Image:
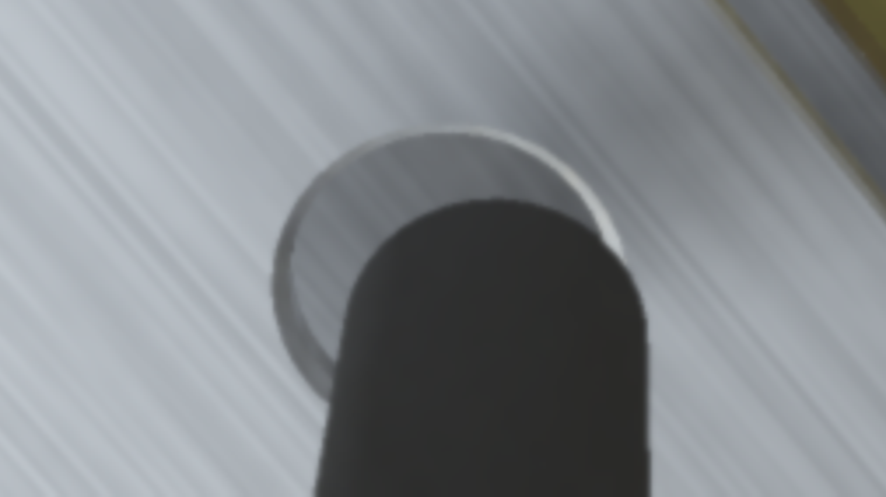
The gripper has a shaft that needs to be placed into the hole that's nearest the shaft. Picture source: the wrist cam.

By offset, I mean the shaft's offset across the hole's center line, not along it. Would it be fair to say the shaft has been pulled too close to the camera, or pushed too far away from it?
pulled

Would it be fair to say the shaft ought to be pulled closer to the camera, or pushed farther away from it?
pushed

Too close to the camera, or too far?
Too close.

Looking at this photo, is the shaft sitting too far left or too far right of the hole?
It's sitting too far right.

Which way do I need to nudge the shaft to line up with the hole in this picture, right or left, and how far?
Left, 2.7 mm
